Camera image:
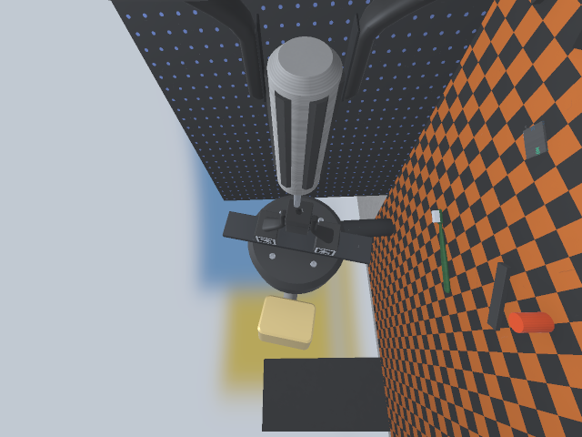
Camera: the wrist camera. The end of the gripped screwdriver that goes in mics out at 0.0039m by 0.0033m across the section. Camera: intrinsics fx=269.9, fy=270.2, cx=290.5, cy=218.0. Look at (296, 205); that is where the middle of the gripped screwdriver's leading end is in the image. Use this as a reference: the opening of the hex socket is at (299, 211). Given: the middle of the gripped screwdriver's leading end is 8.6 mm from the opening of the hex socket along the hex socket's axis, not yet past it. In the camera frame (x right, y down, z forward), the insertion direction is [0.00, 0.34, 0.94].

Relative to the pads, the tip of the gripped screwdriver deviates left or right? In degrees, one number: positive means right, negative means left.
0

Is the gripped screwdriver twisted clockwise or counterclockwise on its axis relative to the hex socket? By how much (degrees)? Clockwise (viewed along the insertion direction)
Hard to tell from this view: somewhere between 17° clockwise and 23° counterclockwise. I'd look again from closer, or from another side.

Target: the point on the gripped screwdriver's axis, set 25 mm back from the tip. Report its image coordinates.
(297, 185)

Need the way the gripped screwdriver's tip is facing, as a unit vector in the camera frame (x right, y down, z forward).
[0.00, 0.34, 0.94]

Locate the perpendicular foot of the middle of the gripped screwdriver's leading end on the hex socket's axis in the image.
(299, 206)

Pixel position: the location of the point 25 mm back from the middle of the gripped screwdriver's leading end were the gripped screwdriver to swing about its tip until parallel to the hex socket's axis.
(297, 185)

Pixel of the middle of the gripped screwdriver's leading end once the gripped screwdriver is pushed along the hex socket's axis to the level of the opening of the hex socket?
(296, 210)
